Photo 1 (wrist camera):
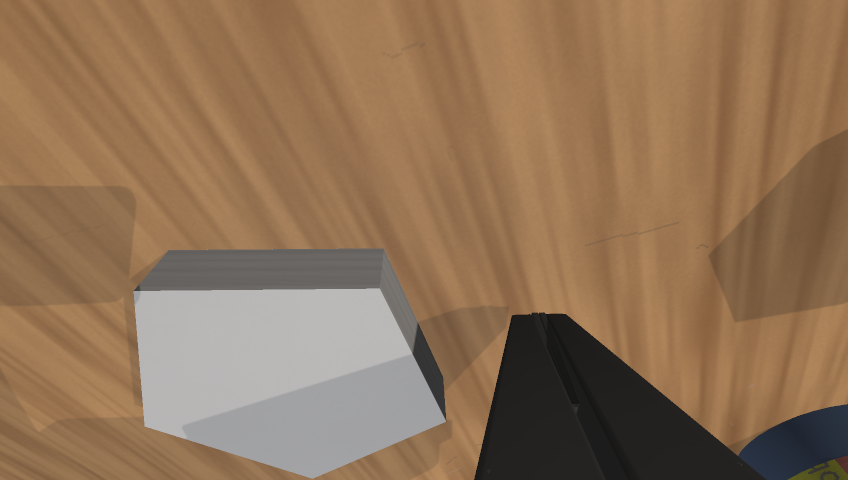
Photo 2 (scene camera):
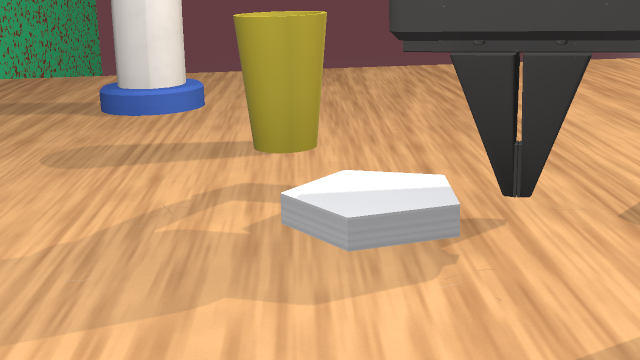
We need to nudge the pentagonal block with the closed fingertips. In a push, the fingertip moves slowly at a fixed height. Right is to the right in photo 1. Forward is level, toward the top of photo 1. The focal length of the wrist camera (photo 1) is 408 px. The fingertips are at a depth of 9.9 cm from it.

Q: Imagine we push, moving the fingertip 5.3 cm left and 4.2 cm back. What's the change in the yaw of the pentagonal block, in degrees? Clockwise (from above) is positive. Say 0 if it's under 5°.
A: 39
